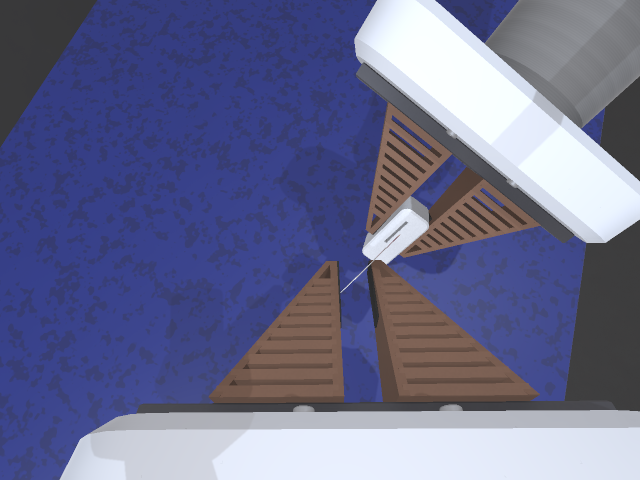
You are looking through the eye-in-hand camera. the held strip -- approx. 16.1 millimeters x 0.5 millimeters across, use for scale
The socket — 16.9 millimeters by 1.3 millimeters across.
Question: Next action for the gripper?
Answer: Tilt the held strip's back end 16 deg right and 10 deg farther from the camera, pivoting on its leading end. Shift the held strip 2.0 mm right and 3.0 mm closer to the camera. Then guide it straight in.
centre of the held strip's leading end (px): [389, 244]
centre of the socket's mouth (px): [395, 232]
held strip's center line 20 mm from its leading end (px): [374, 259]
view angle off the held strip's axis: 30 deg
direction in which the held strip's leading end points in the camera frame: [0.54, -0.36, 0.76]
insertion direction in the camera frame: [0.29, -0.56, 0.77]
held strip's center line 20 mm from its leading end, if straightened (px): [385, 268]
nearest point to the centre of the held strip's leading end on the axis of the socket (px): [394, 240]
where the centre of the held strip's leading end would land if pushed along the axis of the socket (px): [391, 236]
